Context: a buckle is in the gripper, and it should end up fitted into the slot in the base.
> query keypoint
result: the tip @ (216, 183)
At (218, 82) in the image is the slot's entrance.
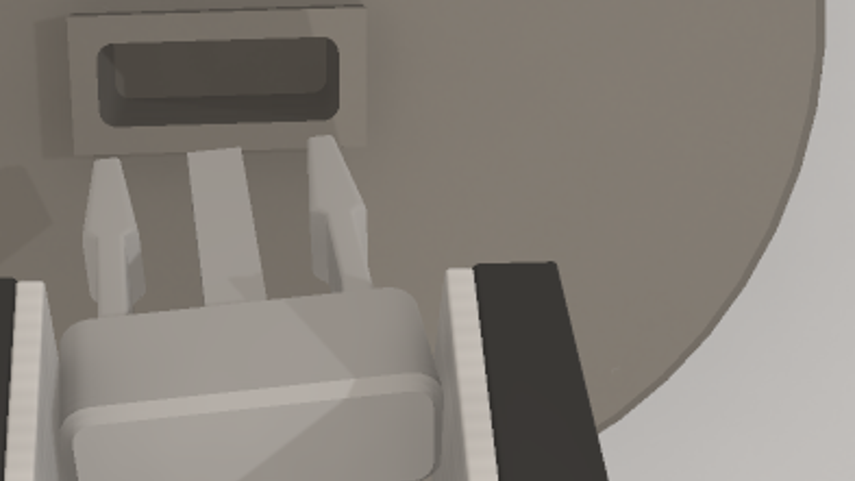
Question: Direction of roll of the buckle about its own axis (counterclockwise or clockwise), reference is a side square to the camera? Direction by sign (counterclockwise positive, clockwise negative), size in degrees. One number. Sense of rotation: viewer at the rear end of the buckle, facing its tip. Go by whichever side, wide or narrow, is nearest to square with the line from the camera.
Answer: -3
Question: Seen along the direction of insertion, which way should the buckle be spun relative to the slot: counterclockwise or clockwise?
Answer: It should be spun clockwise.
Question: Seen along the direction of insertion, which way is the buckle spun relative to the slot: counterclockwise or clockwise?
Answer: It's spun counterclockwise.
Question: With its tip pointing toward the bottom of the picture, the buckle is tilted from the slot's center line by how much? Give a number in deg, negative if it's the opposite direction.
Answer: -20
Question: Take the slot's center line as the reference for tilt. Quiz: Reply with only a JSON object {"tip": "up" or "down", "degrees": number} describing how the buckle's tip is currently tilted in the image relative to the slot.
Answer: {"tip": "up", "degrees": 20}
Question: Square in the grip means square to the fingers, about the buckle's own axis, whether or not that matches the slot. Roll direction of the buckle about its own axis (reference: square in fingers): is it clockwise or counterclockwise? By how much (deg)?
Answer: 3° counterclockwise
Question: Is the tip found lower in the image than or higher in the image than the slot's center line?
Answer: Lower
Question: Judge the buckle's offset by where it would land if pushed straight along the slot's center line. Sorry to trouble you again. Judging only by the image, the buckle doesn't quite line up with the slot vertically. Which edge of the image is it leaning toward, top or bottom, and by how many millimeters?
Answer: Bottom, 7 mm
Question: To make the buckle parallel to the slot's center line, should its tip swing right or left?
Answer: Right
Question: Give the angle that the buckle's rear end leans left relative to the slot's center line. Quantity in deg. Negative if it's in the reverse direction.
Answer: -5
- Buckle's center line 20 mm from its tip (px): (232, 294)
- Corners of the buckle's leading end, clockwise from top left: (93, 160), (333, 134), (337, 205), (102, 230)
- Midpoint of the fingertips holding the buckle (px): (246, 350)
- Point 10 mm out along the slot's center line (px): (217, 92)
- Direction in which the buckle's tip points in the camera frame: [-0.07, -0.60, 0.80]
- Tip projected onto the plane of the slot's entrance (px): (219, 140)
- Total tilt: 20°
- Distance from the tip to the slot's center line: 7 mm
